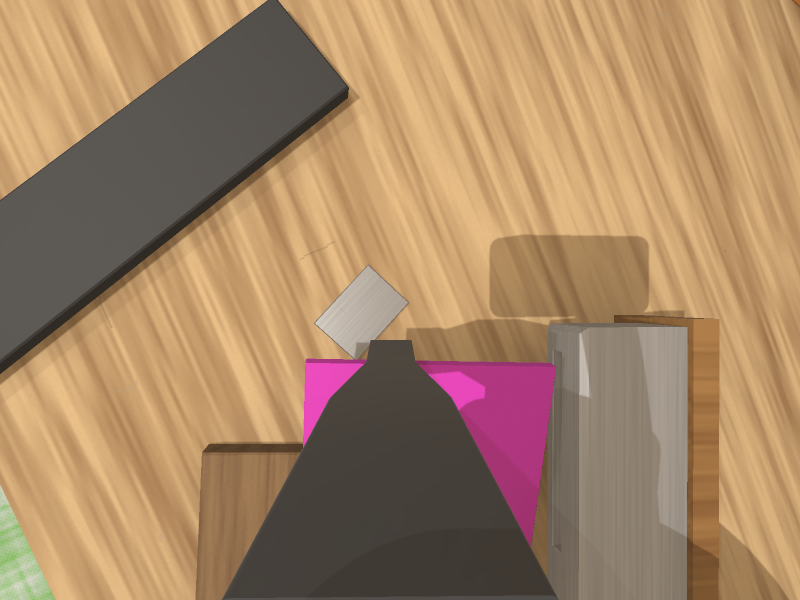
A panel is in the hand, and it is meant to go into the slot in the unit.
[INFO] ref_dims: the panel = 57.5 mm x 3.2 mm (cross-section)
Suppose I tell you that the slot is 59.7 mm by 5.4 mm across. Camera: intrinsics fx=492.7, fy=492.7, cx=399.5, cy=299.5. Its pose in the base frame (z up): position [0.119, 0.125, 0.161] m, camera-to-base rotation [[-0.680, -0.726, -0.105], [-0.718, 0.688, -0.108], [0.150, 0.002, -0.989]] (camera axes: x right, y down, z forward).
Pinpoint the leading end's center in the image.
(540, 460)
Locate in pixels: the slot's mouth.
(556, 450)
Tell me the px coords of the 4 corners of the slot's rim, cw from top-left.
(552, 350), (561, 352), (560, 554), (552, 544)
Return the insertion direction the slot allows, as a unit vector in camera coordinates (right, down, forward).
[0.99, 0.00, 0.15]
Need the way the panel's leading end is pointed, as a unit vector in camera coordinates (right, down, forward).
[0.99, 0.04, 0.15]
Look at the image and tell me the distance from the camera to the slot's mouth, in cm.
16.3 cm
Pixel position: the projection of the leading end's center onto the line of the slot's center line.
(529, 451)
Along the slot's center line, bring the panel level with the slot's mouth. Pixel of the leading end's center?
(569, 459)
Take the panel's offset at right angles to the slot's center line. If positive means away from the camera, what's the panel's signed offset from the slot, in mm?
-7.2 mm
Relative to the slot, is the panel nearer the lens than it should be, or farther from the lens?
Nearer
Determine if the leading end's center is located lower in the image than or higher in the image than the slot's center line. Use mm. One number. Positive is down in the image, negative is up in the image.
2.6
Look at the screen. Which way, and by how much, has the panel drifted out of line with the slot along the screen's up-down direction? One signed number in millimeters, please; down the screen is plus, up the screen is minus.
+2.6 mm
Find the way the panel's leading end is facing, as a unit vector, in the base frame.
[-0.71, -0.70, 0.00]
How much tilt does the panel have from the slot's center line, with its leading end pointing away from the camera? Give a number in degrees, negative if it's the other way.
1
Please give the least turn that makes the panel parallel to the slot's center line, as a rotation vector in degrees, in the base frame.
[0, 0, 2]
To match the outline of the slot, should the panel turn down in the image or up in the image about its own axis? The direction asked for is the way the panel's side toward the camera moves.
Up
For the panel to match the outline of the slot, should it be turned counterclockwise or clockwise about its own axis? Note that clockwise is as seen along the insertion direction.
Counterclockwise
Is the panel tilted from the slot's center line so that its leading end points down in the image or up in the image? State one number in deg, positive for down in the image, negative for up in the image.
2
